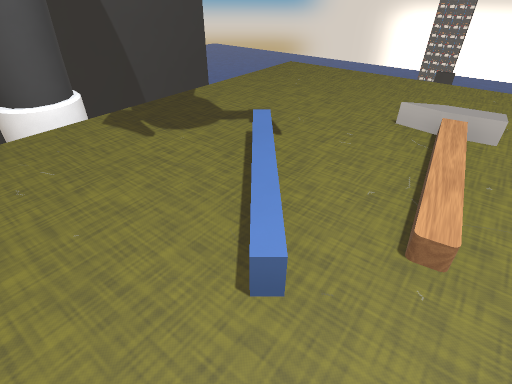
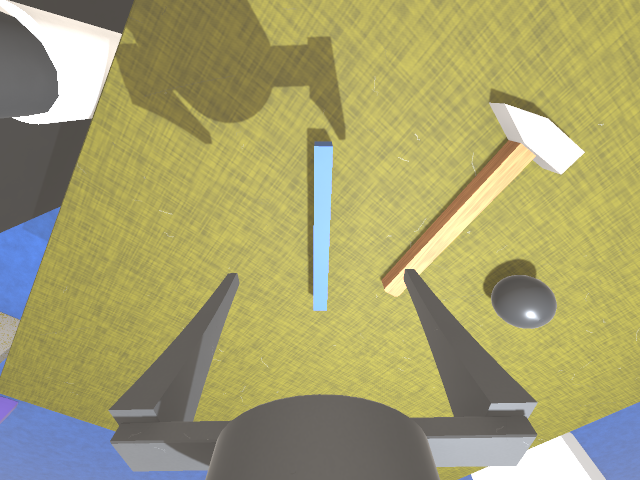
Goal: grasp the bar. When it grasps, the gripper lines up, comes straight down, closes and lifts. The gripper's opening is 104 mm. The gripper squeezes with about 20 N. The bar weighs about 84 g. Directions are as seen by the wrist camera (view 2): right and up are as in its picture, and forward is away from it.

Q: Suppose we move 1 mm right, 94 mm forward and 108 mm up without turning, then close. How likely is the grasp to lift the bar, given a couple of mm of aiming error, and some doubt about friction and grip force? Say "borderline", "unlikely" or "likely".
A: likely

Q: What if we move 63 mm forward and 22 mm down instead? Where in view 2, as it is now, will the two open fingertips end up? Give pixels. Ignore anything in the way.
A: [260, 293] and [381, 290]

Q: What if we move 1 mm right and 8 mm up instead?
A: [239, 265] and [405, 261]

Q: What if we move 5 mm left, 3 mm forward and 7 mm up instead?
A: [232, 266] and [395, 261]

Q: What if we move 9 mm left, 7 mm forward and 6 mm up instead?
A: [228, 267] and [387, 263]
